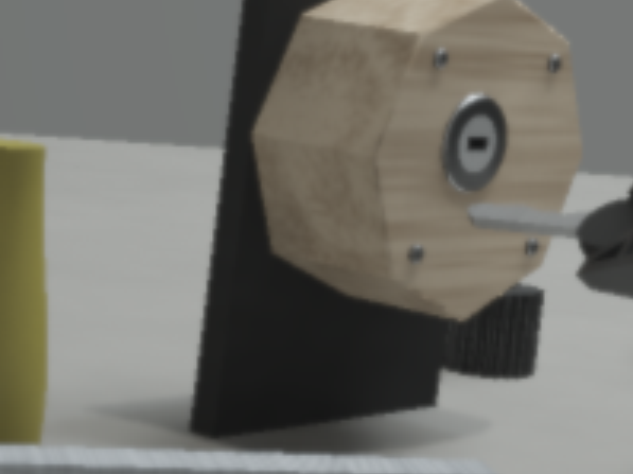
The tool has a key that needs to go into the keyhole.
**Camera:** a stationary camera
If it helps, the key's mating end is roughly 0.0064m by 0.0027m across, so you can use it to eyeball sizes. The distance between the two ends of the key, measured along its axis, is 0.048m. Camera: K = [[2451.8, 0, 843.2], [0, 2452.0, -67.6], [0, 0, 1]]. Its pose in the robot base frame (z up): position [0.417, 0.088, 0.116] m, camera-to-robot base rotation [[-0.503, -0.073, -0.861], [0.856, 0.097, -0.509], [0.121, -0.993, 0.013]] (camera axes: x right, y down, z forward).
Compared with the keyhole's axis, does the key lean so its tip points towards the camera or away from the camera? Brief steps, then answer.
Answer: If it were straight, the key would be seen about 52° from end-on
It's seen about 55° from end-on
Its rear end leans 55 - 52 = 3° away from the camera, so its tip points towards the camera
Answer: towards
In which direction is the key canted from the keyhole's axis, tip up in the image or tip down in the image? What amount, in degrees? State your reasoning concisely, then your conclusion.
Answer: Tip at (470, 213)
30 mm back along its center line: (589, 225)
If it were straight, that would be at (583, 235)
The difference has a component of 10.9 px up in the image
At about 4.88 px/mm, that's 10.9 / 4.88 = 2.2 mm
Its rear end leans asin(2.2 / 30) = 4° that way, so its tip points down in the image
Answer: 4 deg down
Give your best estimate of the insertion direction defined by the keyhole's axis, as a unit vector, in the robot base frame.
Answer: [0.00, -1.00, 0.00]
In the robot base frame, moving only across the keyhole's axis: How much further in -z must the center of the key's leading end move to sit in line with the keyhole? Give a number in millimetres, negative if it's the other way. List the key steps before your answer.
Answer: Move down in the image ≈ -14.8 mm, along [0.13, 0.00, -0.99]
Move away from the camera ≈ 6.4 mm, along [-0.99, 0.00, -0.13]
z: -14.8 × -0.99 + 6.4 × -0.13 = 13.8 mm
Answer: -13.8
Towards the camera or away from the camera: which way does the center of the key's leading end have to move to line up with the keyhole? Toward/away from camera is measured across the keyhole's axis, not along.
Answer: away
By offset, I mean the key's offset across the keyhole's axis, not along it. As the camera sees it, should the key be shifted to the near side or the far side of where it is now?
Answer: the far side
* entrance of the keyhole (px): (477, 144)
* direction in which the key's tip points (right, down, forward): [-0.89, -0.04, 0.45]
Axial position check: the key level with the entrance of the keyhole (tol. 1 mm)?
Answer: no
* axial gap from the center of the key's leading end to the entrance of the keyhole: 7.0 mm
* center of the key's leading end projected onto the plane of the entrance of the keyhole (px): (445, 208)
